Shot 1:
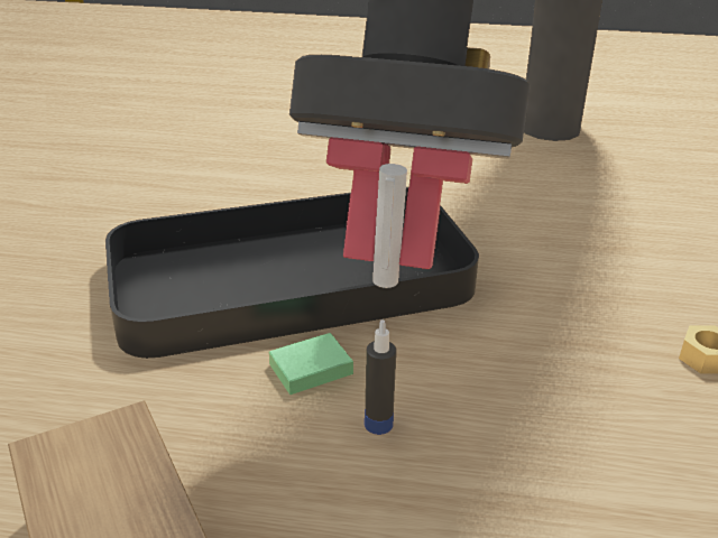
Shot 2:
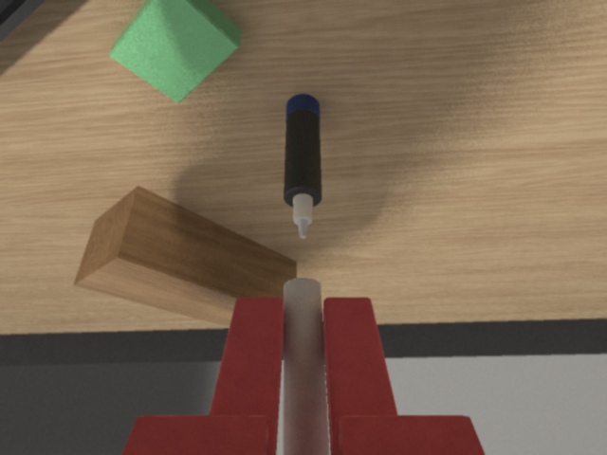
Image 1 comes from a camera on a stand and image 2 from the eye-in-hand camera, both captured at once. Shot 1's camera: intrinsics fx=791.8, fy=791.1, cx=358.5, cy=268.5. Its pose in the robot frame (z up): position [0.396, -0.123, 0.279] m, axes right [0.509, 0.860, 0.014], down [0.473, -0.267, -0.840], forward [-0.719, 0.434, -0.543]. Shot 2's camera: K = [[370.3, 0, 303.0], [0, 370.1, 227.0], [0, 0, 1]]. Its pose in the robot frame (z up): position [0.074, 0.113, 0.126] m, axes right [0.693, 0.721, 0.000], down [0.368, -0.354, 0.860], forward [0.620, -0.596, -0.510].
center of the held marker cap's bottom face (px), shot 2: x=302, y=284
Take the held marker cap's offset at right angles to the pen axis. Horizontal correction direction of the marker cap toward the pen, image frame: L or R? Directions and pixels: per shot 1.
L
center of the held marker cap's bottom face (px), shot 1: x=385, y=281
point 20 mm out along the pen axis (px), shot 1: x=383, y=284
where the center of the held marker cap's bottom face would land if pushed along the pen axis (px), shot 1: x=384, y=315
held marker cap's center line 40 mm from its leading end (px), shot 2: x=305, y=434
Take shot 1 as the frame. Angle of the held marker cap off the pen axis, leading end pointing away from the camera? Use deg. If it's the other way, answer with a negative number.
-1
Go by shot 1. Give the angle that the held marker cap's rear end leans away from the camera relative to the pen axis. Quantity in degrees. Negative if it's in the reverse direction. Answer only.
1
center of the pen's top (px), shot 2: x=302, y=236
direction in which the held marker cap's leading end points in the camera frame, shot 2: [-0.02, -0.85, 0.53]
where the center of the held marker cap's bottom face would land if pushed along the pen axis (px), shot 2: x=302, y=230
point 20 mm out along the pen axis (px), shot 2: x=302, y=292
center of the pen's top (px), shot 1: x=382, y=321
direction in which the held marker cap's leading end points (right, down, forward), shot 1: [-0.04, 0.85, 0.53]
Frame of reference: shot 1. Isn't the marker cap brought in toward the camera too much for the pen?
No
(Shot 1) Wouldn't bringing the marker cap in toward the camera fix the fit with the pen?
Yes
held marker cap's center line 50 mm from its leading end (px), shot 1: x=392, y=179
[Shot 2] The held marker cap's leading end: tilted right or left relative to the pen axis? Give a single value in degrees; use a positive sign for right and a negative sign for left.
-1
